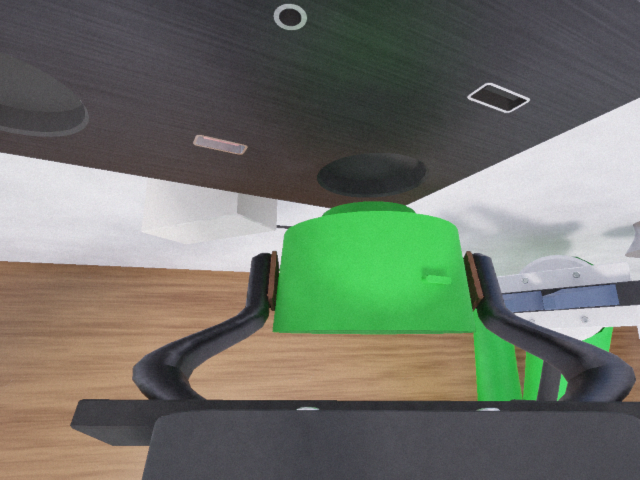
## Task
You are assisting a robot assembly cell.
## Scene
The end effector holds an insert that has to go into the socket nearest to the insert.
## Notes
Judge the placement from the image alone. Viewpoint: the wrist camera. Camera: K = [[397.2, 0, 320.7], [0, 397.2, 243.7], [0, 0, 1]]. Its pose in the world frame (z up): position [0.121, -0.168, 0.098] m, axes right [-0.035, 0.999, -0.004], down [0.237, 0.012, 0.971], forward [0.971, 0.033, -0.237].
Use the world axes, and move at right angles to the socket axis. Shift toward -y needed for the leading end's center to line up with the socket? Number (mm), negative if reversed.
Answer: -1.9
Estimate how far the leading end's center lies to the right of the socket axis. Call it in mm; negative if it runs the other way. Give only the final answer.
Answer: -1.6
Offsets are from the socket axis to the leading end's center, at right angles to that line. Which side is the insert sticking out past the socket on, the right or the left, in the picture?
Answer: left
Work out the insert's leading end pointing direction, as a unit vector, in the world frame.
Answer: [0.00, 0.00, -1.00]
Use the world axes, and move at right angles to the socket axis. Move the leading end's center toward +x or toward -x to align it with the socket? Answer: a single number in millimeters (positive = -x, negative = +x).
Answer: -2.2
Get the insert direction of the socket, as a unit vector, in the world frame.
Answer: [0.00, 0.00, -1.00]
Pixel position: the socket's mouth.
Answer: [372, 178]
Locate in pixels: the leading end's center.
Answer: [368, 217]
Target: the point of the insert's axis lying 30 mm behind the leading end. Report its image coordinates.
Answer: [370, 313]
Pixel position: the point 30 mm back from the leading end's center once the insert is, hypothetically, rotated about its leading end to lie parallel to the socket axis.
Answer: [370, 313]
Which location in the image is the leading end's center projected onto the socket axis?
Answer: [373, 219]
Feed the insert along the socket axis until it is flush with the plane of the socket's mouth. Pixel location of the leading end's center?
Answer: [367, 175]
